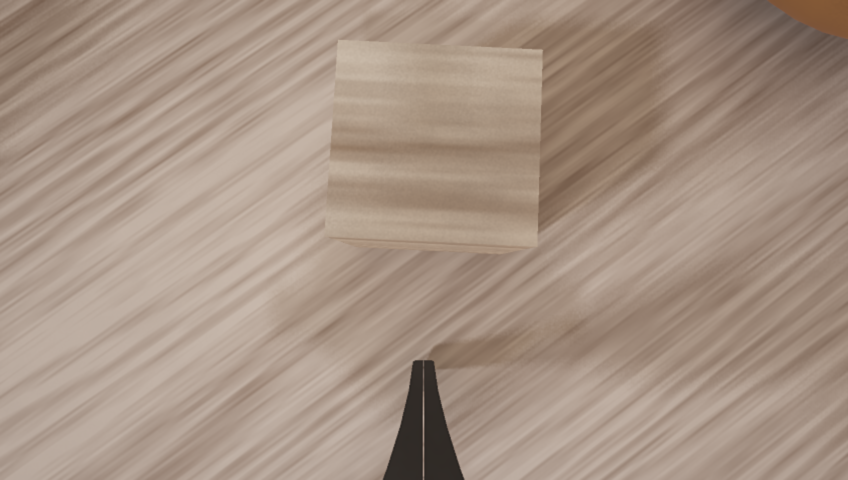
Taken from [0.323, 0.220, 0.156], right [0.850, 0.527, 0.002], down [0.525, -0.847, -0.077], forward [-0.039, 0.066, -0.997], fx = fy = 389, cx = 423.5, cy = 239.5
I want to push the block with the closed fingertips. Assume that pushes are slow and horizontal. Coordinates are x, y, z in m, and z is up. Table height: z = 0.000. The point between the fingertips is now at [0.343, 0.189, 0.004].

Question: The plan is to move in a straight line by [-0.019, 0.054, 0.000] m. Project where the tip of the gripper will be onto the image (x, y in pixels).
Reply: [455, 221]

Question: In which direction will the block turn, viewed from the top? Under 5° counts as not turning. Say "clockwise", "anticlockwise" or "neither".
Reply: anticlockwise
